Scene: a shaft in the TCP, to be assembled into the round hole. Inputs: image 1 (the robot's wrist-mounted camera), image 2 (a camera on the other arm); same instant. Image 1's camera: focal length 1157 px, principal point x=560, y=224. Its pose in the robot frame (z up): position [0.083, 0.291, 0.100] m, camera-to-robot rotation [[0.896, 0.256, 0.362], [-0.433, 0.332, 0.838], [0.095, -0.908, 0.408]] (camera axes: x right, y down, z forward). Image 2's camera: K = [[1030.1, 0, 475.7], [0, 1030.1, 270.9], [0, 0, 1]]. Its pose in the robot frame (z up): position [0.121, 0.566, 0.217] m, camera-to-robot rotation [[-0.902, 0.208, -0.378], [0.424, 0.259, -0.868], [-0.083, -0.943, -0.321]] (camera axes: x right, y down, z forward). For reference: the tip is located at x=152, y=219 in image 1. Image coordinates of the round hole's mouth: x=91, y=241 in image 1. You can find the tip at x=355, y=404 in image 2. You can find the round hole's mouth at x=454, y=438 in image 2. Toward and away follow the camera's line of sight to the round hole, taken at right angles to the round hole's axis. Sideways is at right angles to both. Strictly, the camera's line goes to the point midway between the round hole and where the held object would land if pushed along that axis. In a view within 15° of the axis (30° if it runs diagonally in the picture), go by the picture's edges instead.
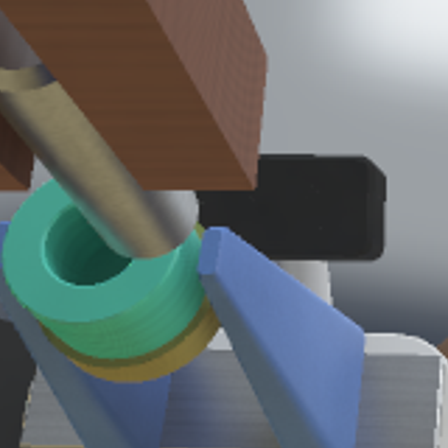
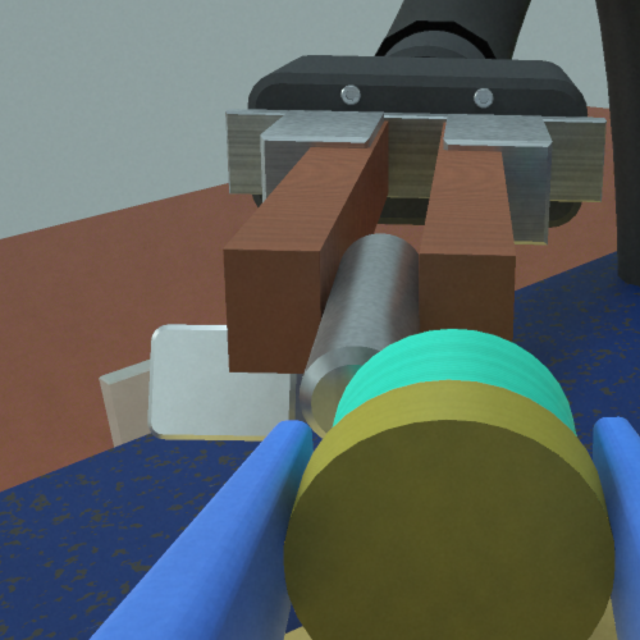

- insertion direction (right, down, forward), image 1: [-0.01, 0.42, 0.91]
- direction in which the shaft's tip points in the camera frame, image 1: [-0.03, 0.42, 0.91]
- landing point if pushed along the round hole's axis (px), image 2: x=346, y=442
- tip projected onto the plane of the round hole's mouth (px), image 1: x=170, y=245
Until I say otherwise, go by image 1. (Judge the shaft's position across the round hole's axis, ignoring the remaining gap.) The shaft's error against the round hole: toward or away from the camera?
Toward
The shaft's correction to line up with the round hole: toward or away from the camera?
Away
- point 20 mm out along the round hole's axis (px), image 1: x=39, y=181
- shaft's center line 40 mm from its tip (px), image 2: x=378, y=288
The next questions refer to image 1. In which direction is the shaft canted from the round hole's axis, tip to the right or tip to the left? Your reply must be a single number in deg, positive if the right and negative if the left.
-1
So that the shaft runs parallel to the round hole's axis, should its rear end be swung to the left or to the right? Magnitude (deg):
left, 1 deg
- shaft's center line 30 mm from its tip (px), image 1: x=80, y=114
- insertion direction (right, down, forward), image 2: [0.00, 0.33, -0.94]
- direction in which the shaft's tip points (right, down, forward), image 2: [0.02, 0.33, -0.94]
